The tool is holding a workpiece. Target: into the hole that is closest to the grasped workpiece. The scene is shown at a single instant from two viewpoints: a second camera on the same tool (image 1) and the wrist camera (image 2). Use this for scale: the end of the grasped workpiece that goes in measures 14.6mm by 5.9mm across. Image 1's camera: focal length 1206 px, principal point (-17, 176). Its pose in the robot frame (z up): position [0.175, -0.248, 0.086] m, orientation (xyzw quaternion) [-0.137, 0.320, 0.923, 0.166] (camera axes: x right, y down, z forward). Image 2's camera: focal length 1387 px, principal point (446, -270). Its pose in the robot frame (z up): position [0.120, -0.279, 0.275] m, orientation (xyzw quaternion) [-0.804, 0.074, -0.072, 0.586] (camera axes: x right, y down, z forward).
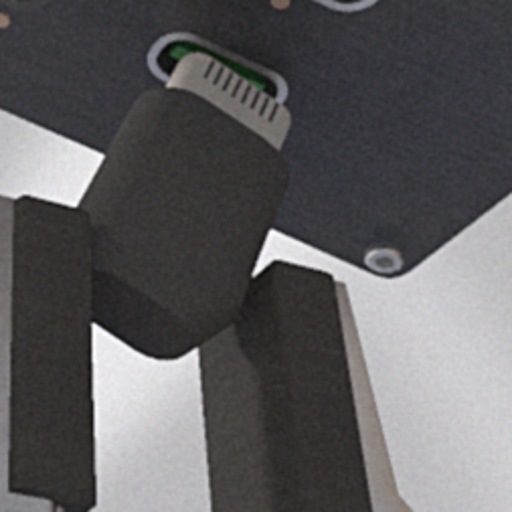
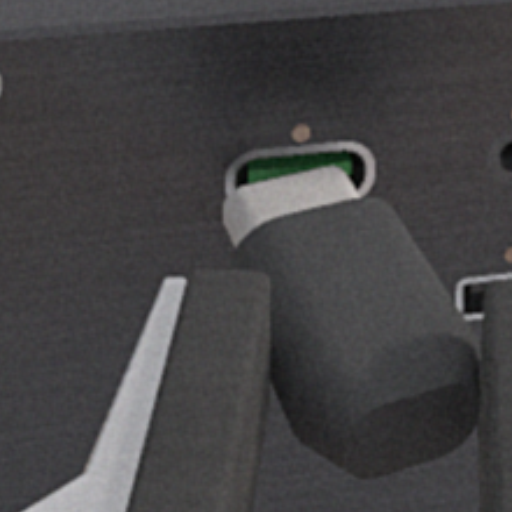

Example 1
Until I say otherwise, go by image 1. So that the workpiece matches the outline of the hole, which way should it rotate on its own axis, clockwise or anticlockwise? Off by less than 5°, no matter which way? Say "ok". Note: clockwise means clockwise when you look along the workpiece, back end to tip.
ok

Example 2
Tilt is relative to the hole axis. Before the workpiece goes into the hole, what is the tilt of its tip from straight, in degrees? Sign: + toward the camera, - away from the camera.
-6°

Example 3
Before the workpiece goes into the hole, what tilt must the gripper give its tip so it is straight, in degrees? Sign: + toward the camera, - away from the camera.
+6°

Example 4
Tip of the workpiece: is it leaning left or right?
Right.

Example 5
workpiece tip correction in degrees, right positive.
-12

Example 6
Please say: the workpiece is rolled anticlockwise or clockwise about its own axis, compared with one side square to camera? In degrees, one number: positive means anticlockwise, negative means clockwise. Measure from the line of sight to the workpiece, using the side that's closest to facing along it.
-13

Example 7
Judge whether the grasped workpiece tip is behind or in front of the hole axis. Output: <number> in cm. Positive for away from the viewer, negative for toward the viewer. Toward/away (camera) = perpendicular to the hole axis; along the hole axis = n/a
+0.03
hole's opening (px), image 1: (217, 75)
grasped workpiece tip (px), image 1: (233, 94)
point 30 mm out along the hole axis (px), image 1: (189, 277)
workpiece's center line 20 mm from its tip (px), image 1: (180, 206)
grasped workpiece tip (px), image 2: (285, 197)
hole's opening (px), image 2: (301, 177)
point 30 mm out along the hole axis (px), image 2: (334, 368)
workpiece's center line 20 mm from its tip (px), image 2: (348, 313)
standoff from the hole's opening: 0.26 cm
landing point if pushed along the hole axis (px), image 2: (283, 183)
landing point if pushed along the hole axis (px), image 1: (235, 79)
